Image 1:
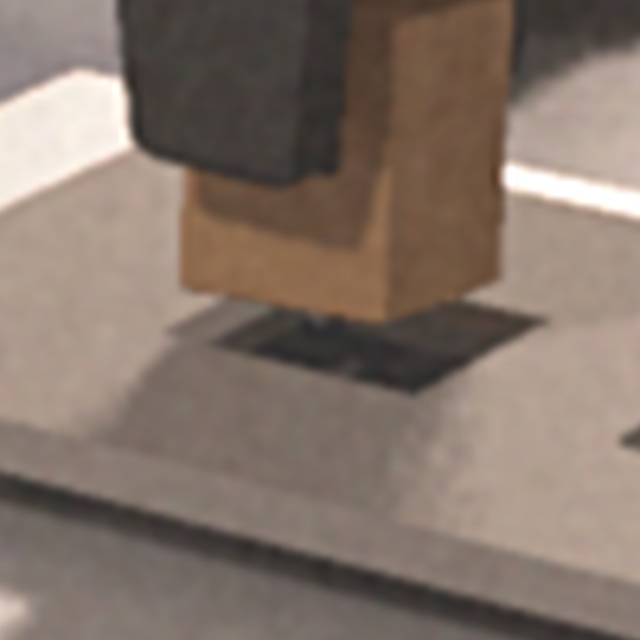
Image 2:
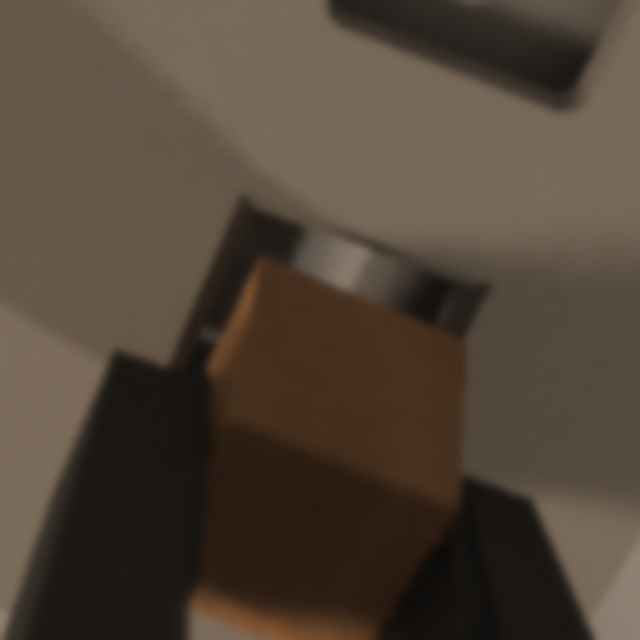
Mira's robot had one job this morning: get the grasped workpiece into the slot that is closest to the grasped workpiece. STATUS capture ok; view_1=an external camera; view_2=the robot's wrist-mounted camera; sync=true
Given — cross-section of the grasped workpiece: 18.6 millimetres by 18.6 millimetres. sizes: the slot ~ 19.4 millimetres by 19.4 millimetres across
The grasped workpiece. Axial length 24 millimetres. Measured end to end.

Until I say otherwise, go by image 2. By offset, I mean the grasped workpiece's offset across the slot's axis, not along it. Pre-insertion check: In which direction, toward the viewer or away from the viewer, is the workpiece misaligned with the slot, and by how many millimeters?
Away from the viewer, 1.4 mm
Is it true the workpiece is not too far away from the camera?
No
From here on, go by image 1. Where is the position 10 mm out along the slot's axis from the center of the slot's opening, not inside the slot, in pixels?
(362, 207)
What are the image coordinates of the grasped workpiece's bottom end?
(340, 288)
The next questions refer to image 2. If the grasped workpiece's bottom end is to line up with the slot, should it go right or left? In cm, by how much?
0.02 cm left
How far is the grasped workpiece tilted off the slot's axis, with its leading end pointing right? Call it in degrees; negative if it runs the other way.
+6
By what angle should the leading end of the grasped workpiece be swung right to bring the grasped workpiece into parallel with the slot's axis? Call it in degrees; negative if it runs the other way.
-6
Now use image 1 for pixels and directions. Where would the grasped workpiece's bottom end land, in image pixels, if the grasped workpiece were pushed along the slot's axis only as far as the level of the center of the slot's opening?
(338, 325)
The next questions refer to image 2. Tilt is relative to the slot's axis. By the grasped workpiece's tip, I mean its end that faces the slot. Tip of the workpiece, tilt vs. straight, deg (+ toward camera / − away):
2°
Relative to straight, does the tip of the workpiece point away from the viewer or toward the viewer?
toward
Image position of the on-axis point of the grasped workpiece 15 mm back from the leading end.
(304, 483)
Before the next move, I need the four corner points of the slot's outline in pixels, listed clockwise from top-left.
(253, 216), (466, 293), (376, 469), (173, 401)
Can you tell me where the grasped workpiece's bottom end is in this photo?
(321, 380)
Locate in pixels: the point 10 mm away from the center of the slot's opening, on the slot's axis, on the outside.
(319, 408)
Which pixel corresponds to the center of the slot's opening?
(317, 347)
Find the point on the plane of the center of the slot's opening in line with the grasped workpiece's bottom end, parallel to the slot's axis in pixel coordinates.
(320, 361)
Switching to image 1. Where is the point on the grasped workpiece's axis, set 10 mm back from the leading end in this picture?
(344, 165)
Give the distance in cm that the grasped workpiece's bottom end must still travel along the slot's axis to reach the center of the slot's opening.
0.32 cm
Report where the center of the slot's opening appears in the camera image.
(355, 326)
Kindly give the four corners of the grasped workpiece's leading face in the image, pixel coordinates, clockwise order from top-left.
(178, 291), (298, 251), (501, 284), (384, 326)
